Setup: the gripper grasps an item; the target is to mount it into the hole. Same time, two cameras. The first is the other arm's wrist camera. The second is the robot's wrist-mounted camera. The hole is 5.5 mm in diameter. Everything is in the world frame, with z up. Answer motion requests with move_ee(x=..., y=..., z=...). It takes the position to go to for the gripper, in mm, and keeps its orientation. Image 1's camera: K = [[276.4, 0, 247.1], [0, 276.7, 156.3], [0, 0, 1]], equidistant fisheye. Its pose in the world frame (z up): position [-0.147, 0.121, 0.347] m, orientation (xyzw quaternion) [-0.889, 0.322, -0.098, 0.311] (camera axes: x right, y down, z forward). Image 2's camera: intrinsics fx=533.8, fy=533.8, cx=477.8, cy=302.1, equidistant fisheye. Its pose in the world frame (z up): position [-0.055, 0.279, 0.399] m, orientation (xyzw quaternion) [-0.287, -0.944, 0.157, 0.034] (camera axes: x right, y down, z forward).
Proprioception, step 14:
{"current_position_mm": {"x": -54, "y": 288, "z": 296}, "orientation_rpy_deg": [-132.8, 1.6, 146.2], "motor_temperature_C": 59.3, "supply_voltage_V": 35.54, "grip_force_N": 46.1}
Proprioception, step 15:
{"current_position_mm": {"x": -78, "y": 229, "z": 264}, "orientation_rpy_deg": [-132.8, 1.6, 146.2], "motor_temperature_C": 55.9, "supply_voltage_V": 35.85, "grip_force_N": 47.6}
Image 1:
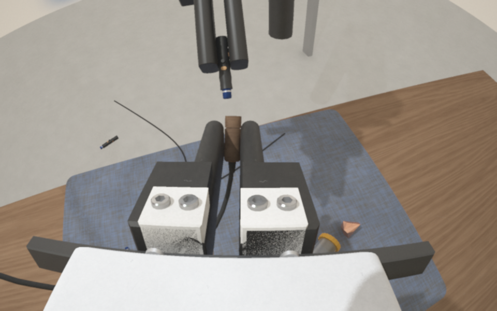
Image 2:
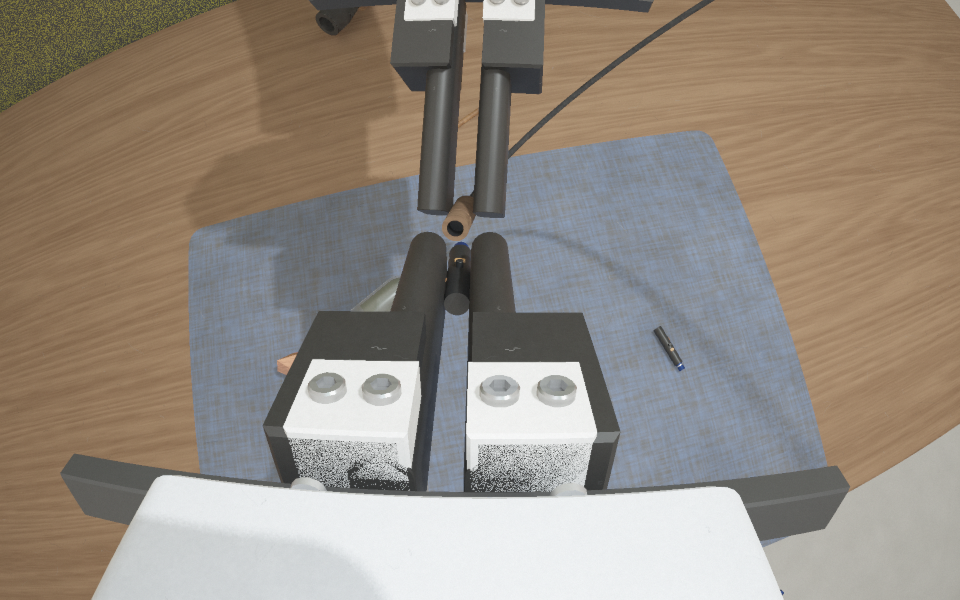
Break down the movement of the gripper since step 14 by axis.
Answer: {"x": -24, "y": -59, "z": -32}
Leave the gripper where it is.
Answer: move_ee(x=-78, y=229, z=264)
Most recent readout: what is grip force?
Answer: 47.6 N
